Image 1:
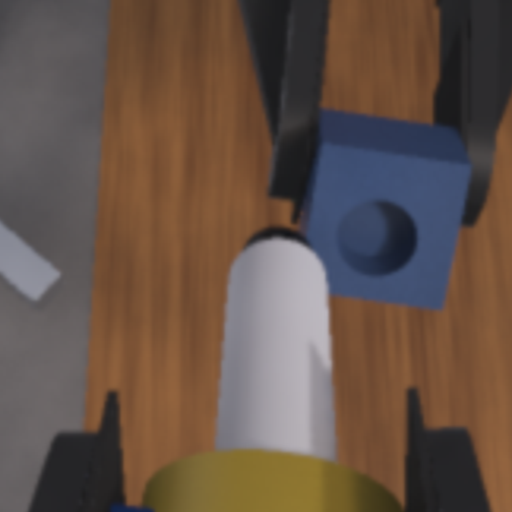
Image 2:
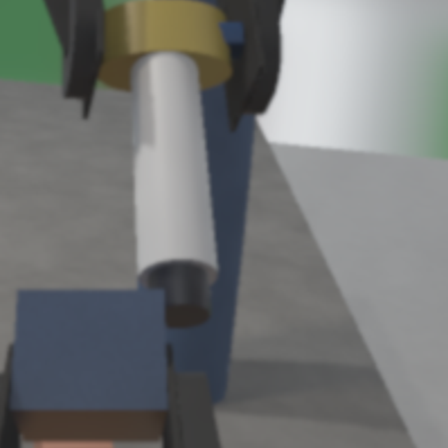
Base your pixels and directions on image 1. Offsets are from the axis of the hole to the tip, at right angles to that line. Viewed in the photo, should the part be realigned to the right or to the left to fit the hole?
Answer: Right

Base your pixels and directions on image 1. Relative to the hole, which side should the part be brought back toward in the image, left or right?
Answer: Right

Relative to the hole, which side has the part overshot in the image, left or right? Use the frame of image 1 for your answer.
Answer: Left

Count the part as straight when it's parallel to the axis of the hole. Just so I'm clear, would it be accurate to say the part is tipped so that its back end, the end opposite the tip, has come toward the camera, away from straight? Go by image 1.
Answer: No

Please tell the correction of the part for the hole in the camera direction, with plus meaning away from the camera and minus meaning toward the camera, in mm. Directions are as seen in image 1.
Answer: -1 mm

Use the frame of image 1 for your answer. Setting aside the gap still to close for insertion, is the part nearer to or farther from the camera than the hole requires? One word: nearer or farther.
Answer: farther

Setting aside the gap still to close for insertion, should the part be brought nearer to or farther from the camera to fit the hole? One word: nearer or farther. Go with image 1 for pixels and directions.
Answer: nearer
